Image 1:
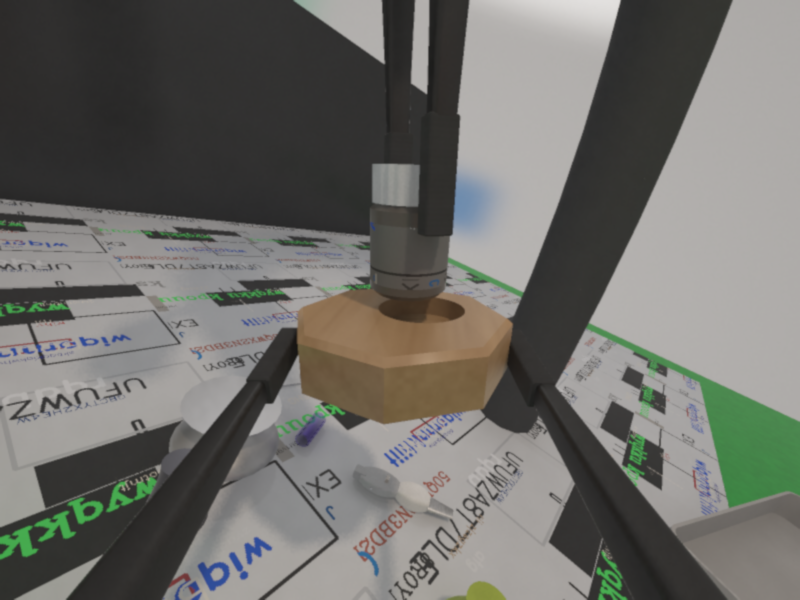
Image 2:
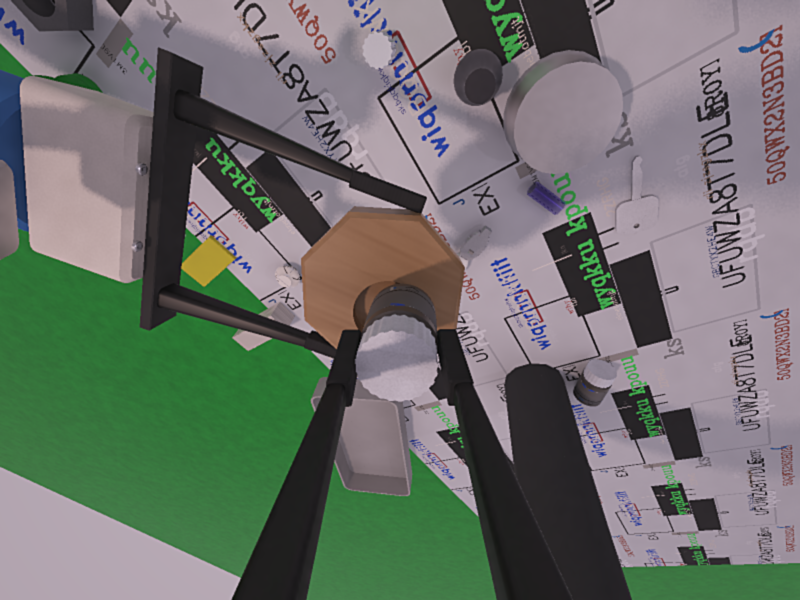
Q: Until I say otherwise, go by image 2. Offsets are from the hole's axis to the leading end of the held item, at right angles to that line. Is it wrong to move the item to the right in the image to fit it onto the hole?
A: Yes

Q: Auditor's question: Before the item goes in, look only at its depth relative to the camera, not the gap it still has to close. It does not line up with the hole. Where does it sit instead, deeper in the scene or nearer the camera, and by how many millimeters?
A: Nearer the camera, 3.3 mm

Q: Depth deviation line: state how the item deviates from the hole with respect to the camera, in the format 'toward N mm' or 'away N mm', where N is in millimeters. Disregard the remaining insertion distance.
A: toward 3.3 mm

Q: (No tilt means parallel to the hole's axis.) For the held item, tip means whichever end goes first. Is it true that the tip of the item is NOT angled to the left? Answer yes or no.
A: yes

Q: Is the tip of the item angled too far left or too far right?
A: Too far right
